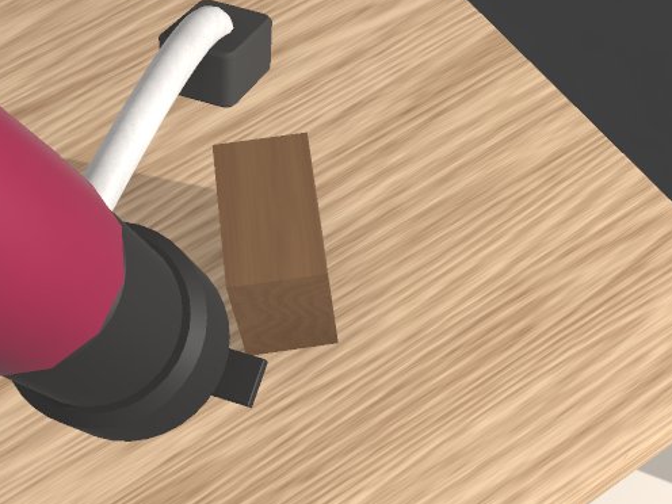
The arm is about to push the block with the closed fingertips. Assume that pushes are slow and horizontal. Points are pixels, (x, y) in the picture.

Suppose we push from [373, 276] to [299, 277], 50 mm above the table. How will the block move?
It slides, and turns clockwise by about 25° (seen from above).

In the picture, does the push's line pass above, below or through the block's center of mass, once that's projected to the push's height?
Below it

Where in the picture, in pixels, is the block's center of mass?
[276, 246]

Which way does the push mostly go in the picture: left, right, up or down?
left
